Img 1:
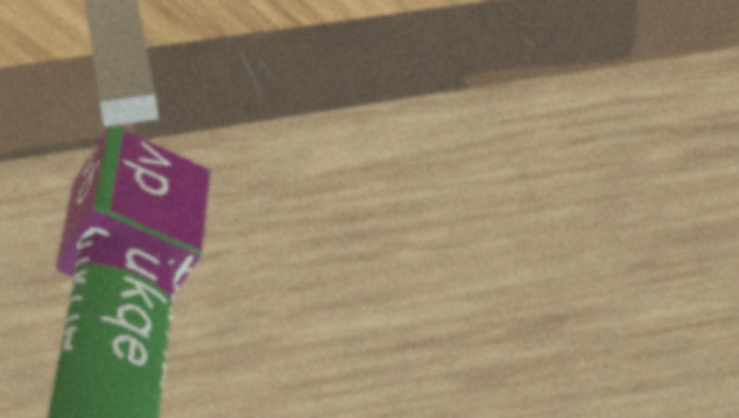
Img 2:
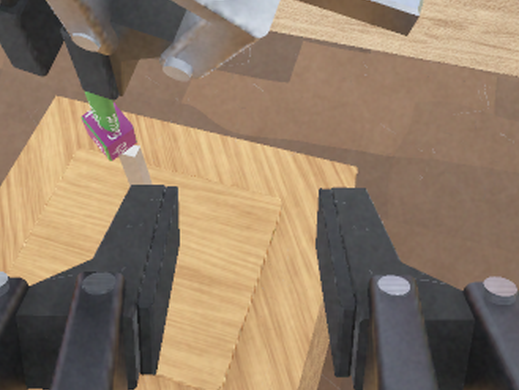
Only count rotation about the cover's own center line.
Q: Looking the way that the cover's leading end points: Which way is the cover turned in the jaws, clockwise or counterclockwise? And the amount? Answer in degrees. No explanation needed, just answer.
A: Clockwise, 31.5 degrees
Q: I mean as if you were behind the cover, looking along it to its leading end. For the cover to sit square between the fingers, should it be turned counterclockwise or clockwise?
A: Counterclockwise
